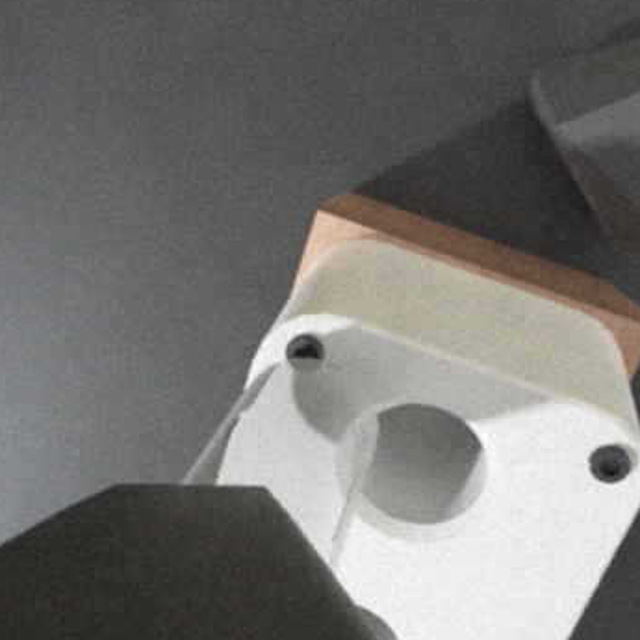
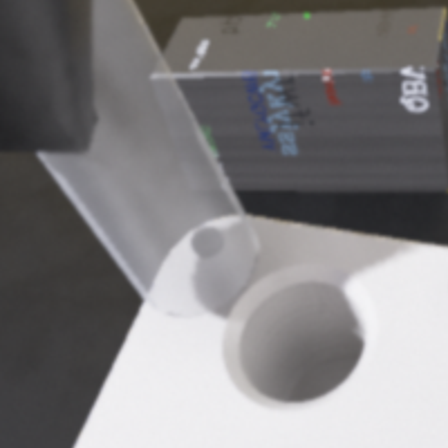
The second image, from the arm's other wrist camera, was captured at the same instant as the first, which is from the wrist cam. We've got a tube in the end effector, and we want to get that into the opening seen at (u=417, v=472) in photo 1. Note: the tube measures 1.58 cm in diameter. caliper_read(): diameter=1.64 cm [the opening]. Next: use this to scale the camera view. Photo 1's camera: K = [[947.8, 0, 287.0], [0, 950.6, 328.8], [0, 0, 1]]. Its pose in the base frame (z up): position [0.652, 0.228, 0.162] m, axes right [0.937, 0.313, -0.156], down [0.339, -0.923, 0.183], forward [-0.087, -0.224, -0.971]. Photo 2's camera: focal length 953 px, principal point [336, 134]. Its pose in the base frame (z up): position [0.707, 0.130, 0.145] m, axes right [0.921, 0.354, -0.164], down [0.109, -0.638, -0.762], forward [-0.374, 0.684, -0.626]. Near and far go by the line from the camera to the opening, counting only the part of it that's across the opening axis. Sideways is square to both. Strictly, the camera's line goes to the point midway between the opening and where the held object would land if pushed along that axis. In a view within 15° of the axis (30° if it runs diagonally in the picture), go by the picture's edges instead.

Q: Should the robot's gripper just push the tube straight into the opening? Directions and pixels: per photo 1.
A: No. Swing the tube's tail end 2° further from the camera, pivoting on its tip. Shift the tube 13 mm to the right and 5 mm further from the camera. Then push it straight in.
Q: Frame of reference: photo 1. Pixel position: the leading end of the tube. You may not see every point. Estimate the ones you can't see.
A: [309, 420]
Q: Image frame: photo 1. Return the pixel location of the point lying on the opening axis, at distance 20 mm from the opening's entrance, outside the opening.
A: [397, 575]
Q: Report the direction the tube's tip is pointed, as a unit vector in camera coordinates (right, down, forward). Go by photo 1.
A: [0.22, -0.33, 0.92]
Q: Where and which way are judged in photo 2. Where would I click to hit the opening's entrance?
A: [298, 333]
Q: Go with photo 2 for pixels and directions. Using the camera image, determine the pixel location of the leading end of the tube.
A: [200, 265]
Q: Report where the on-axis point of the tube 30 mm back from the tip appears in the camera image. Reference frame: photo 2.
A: [101, 106]
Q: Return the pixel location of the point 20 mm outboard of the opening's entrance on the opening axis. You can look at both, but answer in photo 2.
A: [248, 247]
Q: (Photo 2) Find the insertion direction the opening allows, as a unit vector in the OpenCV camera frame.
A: [0.23, 0.61, 0.75]
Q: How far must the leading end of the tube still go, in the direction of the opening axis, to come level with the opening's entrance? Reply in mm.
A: 5 mm
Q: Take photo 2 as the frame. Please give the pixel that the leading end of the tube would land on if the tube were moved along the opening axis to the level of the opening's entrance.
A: [213, 284]
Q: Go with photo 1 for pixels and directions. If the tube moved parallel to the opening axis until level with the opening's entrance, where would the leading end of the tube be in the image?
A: [317, 401]
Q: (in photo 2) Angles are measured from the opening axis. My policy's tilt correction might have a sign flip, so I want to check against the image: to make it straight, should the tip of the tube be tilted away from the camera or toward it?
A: The tip should be tilted away from the camera.
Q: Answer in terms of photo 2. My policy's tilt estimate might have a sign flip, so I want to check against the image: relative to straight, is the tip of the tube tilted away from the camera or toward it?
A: The tip is tilted toward the camera.
